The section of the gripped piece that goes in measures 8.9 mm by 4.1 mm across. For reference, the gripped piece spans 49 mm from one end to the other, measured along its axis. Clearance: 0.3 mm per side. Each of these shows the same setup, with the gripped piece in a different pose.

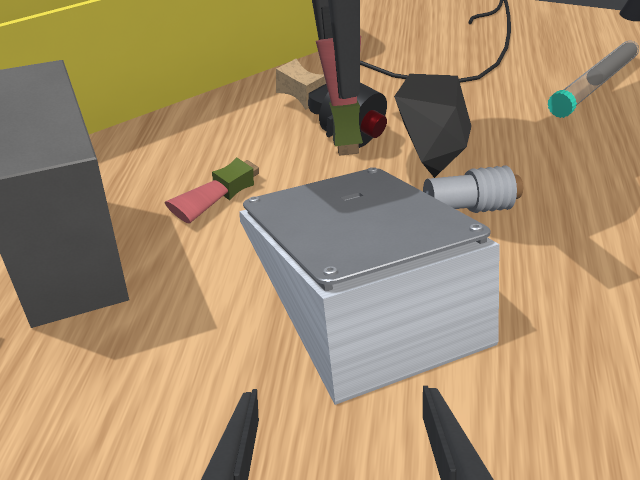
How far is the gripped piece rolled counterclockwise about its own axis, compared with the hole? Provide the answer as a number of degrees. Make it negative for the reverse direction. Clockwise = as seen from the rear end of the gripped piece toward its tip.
-20

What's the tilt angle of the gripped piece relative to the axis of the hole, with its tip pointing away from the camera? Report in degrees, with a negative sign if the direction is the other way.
0

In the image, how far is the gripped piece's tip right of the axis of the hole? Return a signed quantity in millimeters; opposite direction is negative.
0.2

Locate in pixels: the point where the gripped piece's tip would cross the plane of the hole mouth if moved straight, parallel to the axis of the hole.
(352, 196)

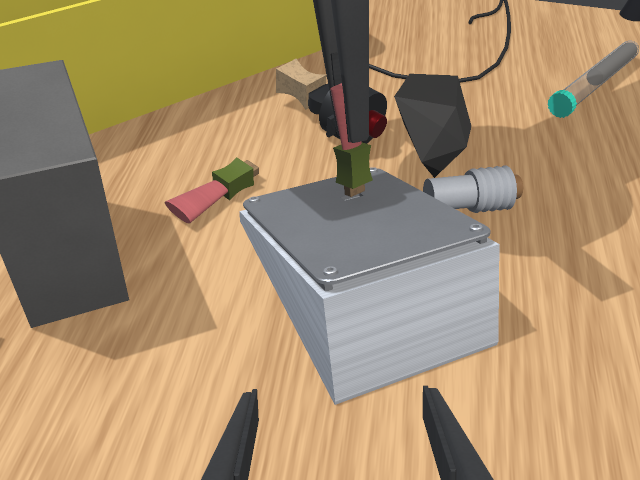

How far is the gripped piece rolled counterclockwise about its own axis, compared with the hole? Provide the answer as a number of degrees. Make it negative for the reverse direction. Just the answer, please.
17

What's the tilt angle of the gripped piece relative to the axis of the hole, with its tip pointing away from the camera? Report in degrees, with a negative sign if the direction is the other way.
3

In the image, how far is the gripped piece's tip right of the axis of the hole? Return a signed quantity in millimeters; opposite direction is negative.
1.4

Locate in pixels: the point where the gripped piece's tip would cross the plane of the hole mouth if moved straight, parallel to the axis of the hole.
(355, 198)

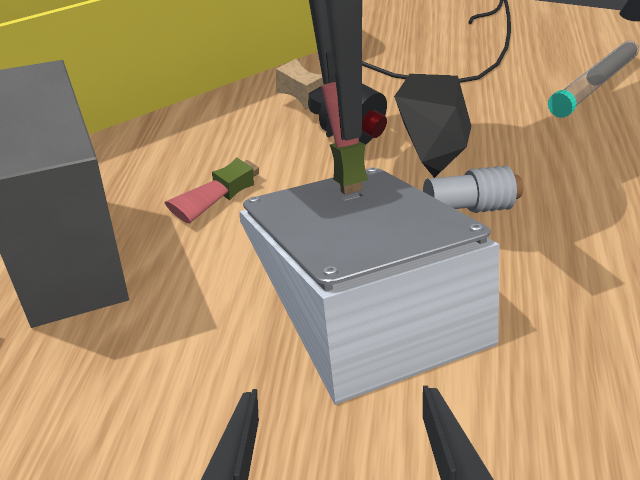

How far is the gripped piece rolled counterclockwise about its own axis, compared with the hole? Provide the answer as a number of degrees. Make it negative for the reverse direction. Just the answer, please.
0

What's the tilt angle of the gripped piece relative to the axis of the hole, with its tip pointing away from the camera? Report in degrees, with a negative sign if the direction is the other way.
0

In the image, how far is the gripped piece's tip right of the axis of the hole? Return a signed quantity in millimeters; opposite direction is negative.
0.0

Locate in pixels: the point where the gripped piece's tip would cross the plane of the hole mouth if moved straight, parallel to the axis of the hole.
(352, 196)

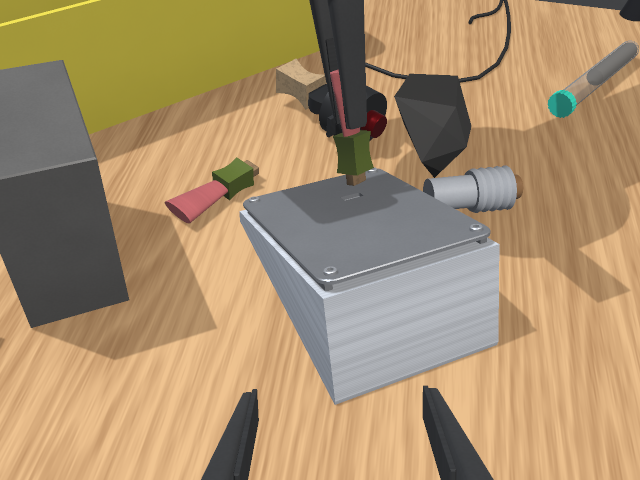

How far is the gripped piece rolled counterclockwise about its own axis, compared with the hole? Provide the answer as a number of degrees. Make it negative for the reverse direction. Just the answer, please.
26

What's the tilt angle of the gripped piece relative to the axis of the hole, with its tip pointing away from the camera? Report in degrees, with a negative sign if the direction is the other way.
-3

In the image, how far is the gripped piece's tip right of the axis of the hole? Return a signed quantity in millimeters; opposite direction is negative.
2.5

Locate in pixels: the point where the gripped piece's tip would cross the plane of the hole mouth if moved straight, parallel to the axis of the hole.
(358, 199)

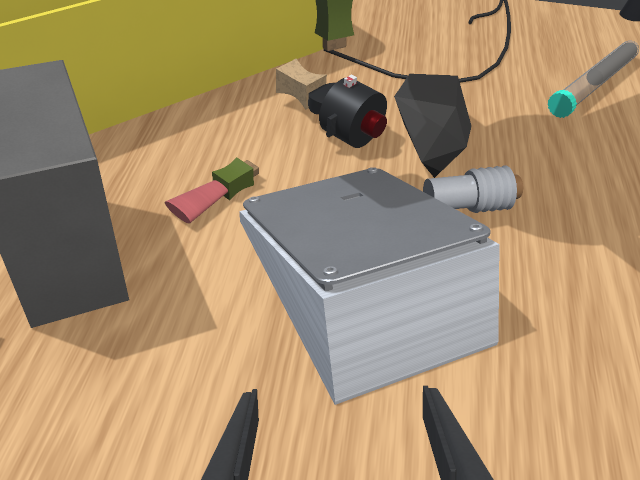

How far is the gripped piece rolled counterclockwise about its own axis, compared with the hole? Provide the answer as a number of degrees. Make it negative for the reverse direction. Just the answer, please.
4

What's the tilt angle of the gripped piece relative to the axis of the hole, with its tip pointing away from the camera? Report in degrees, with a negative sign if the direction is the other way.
11

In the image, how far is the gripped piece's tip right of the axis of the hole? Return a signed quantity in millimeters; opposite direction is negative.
-1.7

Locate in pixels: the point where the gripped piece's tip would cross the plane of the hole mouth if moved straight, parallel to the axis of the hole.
(348, 198)

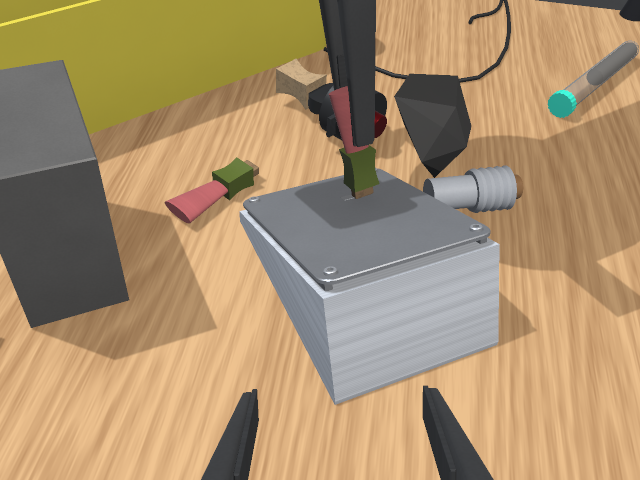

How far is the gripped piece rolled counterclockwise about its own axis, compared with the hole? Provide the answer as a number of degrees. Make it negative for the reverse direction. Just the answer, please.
0

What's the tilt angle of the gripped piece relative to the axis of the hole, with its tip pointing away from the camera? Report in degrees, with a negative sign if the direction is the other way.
7

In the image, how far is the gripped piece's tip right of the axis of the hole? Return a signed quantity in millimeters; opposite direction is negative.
4.8

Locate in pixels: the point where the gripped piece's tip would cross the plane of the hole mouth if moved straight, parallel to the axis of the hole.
(363, 200)
